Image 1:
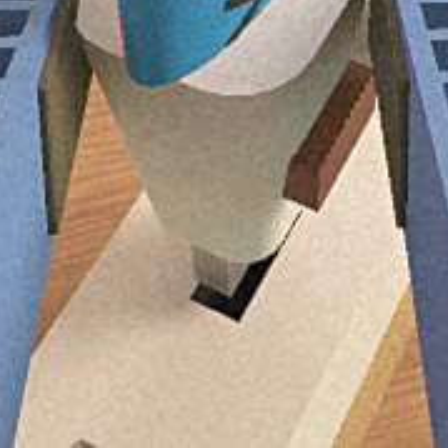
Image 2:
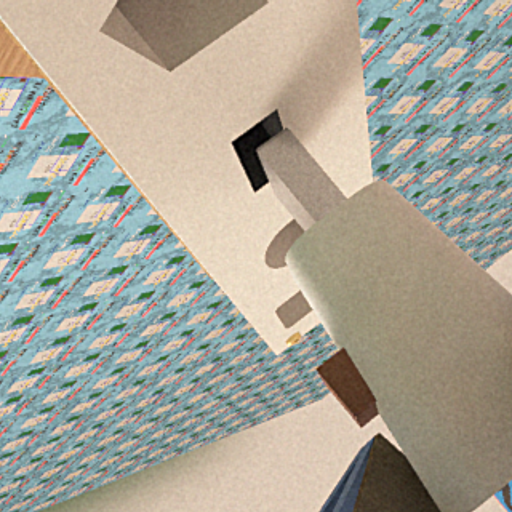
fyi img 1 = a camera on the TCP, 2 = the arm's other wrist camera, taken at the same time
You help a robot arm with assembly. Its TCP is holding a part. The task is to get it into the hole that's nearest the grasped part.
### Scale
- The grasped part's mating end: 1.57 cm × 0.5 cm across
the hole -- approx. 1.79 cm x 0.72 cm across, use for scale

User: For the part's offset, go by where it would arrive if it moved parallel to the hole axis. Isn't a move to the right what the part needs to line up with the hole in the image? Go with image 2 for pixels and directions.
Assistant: No
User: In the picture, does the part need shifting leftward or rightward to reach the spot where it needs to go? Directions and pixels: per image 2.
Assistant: It needs shifting leftward.
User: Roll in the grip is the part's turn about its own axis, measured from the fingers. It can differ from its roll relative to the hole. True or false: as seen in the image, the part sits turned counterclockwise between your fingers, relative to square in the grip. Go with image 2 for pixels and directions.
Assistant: False
